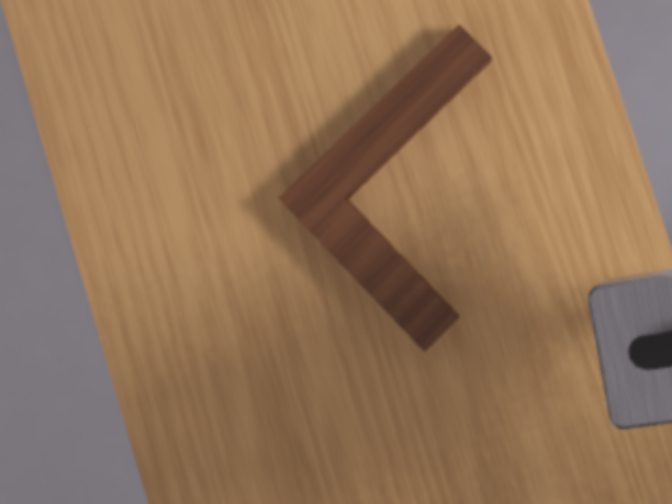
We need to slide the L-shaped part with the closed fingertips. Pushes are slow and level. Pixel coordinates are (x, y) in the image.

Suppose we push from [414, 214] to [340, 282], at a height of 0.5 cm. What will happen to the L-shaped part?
It slides, and turns clockwise by about 20° (seen from above).
